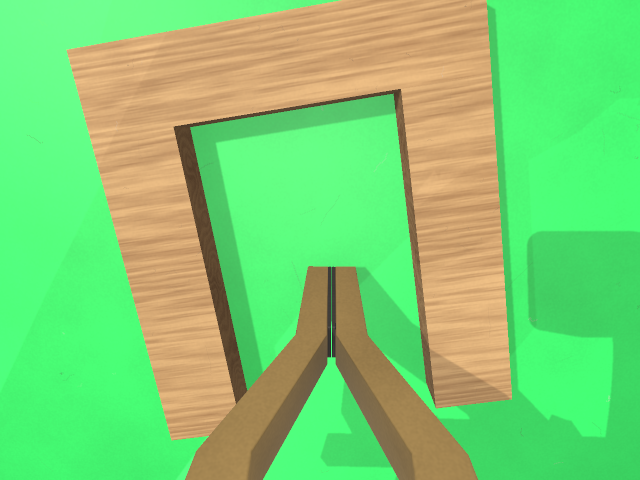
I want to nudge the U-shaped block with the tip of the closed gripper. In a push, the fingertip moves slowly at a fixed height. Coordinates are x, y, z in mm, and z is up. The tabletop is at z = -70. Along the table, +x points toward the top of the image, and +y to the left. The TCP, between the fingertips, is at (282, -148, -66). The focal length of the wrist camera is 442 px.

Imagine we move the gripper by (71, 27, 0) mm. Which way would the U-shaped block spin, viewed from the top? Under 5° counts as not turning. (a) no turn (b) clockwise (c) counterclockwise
a

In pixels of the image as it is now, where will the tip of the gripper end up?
(237, 41)

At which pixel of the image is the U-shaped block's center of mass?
(303, 200)
